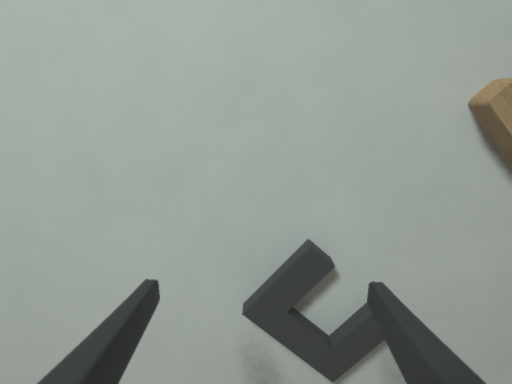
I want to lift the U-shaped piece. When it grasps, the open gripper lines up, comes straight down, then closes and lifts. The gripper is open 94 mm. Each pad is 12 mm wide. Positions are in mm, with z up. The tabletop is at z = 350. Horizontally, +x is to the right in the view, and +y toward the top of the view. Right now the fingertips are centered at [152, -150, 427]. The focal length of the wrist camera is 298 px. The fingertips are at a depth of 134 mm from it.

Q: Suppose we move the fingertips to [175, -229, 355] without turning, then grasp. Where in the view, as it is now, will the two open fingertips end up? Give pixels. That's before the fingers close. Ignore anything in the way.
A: [230, 327] and [355, 329]

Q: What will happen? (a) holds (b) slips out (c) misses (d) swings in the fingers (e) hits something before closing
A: e

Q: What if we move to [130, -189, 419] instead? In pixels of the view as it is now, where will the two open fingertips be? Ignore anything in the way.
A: [128, 347] and [311, 350]

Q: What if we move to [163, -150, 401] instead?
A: [195, 261] and [371, 263]
